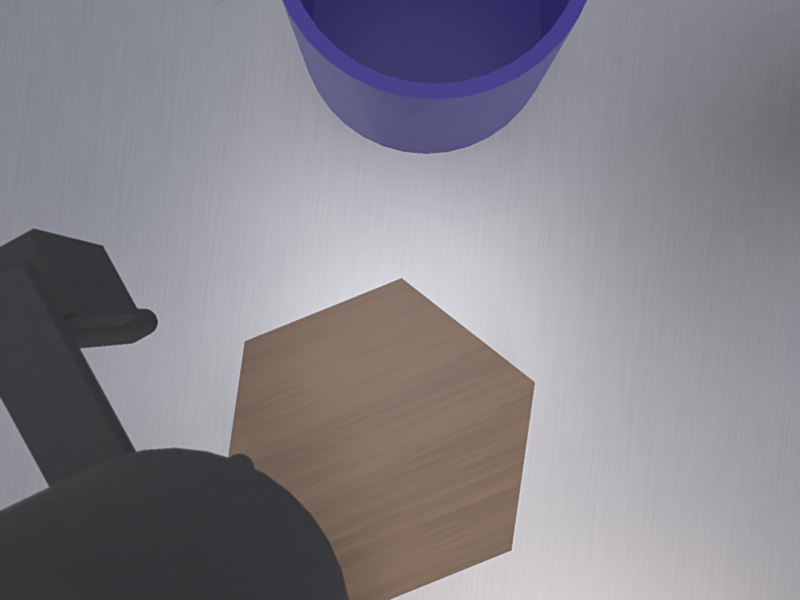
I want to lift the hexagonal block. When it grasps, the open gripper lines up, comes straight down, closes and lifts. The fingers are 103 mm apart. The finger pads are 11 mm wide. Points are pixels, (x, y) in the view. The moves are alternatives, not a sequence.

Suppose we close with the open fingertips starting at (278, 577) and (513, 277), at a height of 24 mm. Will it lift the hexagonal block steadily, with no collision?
Yes.

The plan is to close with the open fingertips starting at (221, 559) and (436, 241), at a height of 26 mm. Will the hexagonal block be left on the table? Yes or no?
No

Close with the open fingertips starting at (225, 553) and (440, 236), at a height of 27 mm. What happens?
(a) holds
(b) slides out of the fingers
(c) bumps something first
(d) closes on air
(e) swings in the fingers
a

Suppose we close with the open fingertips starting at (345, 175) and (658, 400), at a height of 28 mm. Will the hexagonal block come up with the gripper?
No

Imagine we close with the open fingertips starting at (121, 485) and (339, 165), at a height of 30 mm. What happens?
A finger hits the mug on the way in.

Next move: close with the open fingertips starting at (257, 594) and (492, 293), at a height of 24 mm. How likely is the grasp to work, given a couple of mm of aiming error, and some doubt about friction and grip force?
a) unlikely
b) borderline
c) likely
c

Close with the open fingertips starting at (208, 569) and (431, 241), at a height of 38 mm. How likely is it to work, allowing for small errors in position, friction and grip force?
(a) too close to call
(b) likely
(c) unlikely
b
